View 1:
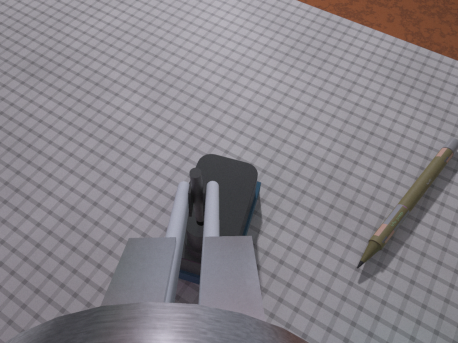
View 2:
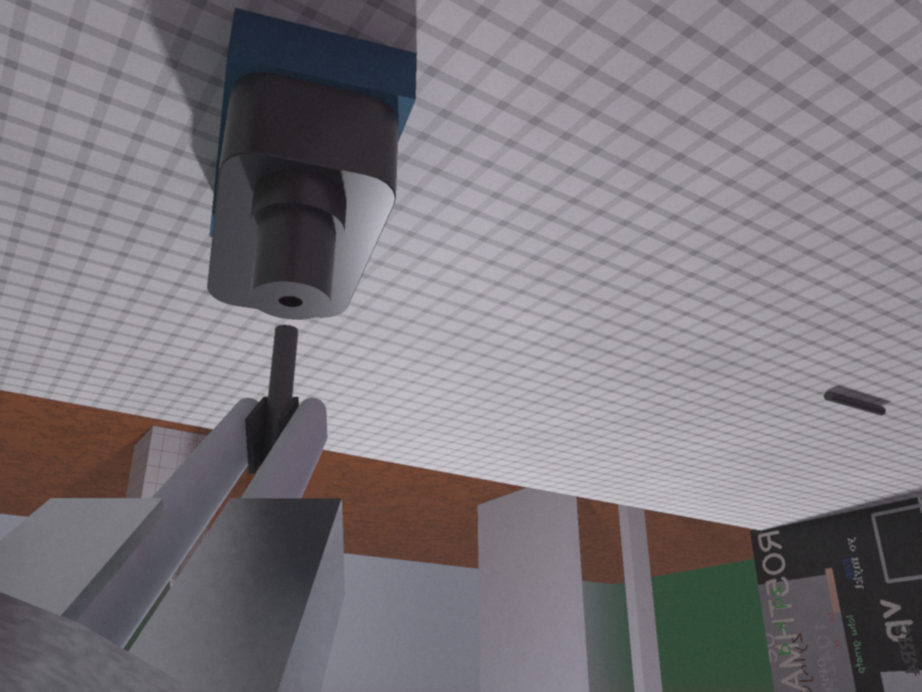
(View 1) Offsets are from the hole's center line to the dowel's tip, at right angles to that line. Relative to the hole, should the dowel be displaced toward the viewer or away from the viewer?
Away from the viewer

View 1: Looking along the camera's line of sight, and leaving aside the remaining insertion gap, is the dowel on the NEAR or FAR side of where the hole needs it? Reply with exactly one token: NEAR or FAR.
NEAR
